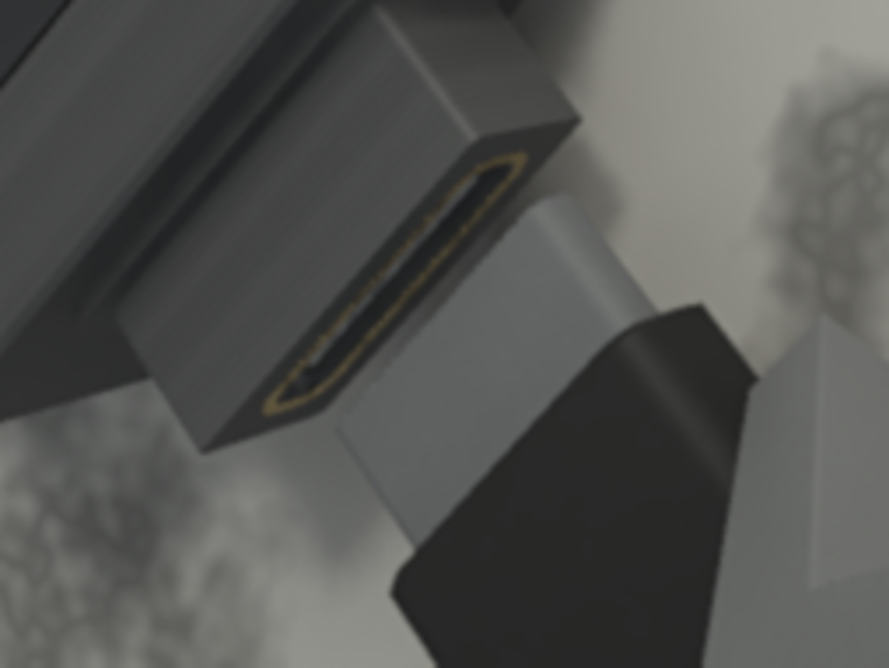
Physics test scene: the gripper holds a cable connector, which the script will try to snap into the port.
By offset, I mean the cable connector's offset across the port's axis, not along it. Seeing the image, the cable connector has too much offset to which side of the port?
The right
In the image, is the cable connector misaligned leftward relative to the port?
No
